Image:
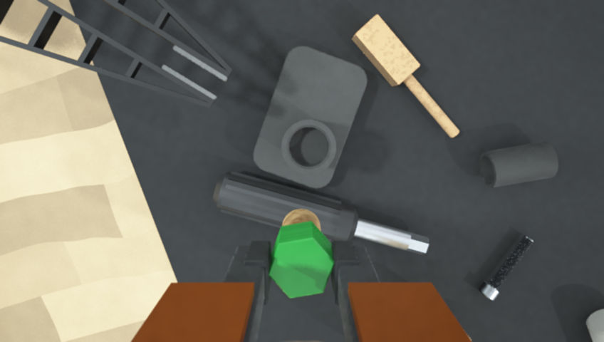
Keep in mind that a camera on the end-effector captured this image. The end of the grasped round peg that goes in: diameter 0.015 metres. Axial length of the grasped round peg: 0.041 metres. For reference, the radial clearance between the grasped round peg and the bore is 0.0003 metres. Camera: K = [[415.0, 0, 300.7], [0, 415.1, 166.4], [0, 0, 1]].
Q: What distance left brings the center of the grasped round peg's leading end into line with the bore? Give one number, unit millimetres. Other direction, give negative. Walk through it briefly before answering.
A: Tip at (301, 225), bore at (308, 147)
Gap along the axis ≈ 0.4 mm
Pushed straight in, it lands at (301, 225)
Its miss has a component of 7.6 px left
Scale that way ≈ 2.54 px/mm
Offset = 7.6 / 2.54 = 3.0 mm
So: -3.0

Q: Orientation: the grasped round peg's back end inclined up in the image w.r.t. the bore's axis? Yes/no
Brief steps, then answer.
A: Tip at (301, 225)
30 mm back along its center line: (301, 254)
If it were straight, that would be at (301, 249)
The difference has a component of 4.7 px down in the image
At about 2.96 px/mm, that's 4.7 / 2.96 = 1.6 mm
Its back end leans asin(1.6 / 30) = 3° that way, so its tip points up in the image
So: no

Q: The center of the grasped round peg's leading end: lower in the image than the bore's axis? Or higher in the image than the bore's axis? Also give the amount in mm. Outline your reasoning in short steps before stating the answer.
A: Tip at (301, 225), bore at (308, 147)
Gap along the axis ≈ 0.4 mm
Pushed straight in, it lands at (301, 225)
Its miss has a component of 78.0 px down in the image
Scale that way ≈ 2.5 px/mm
Offset = 78.0 / 2.5 = 31.2 mm
So: lower, 31.2 mm

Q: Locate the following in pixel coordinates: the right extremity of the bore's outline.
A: (328, 147)

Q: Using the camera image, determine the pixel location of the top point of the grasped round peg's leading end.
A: (301, 212)

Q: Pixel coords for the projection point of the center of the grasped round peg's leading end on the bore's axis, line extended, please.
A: (308, 147)
